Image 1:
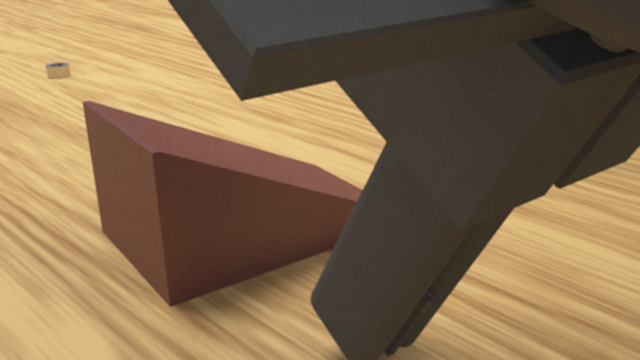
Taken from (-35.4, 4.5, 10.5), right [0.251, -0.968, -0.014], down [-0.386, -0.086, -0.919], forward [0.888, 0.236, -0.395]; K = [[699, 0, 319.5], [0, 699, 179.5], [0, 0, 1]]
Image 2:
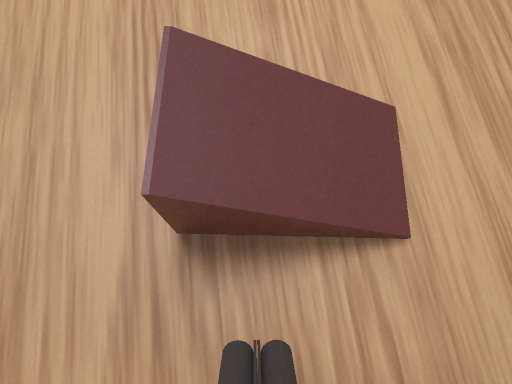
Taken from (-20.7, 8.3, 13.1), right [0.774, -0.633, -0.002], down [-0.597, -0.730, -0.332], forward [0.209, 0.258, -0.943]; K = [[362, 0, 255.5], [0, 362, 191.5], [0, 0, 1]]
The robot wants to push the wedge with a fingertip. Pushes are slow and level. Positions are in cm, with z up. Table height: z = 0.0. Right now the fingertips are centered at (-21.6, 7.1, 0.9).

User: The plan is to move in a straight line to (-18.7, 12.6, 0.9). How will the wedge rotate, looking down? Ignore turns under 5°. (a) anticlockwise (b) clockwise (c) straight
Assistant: b

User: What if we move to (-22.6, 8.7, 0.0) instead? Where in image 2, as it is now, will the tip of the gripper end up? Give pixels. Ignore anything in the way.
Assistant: (204, 348)
